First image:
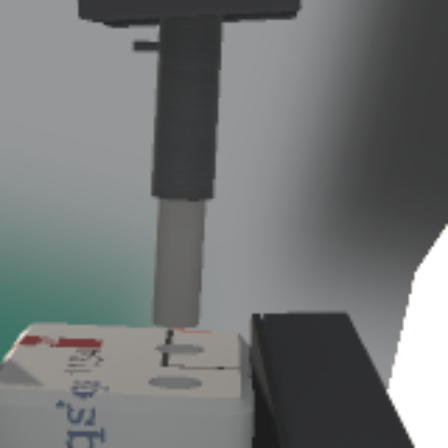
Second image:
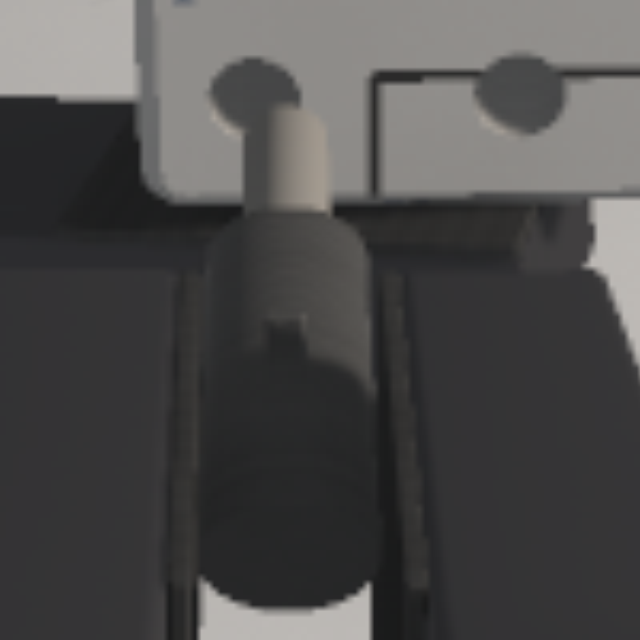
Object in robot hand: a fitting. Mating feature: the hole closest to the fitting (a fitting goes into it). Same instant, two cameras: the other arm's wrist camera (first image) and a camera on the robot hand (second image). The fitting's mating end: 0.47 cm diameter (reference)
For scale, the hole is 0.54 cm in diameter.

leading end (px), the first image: [175, 324]
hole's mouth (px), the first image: [175, 382]
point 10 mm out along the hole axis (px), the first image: [179, 283]
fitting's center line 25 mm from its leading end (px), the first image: [188, 73]
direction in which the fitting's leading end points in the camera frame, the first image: [-0.05, 1.00, -0.04]
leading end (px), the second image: [285, 140]
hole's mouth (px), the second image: [254, 99]
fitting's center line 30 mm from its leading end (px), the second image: [288, 439]
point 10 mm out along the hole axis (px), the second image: [249, 182]
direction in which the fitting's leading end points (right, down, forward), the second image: [0.00, -0.30, 0.95]
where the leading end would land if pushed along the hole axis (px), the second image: [287, 95]
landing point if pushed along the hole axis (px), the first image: [173, 377]
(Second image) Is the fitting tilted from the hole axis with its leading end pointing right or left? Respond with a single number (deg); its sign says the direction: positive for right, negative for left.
-1
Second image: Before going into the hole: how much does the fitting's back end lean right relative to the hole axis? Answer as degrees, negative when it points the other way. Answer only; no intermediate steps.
1
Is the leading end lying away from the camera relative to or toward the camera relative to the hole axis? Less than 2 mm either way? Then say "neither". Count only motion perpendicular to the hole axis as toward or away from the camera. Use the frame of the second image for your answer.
neither
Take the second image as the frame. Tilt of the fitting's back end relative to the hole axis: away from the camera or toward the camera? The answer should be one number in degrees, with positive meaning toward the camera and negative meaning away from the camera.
-1
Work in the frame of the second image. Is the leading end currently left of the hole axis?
no
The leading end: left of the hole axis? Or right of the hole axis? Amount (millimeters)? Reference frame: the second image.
right, 2 mm
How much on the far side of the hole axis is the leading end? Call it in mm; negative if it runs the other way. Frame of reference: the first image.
2
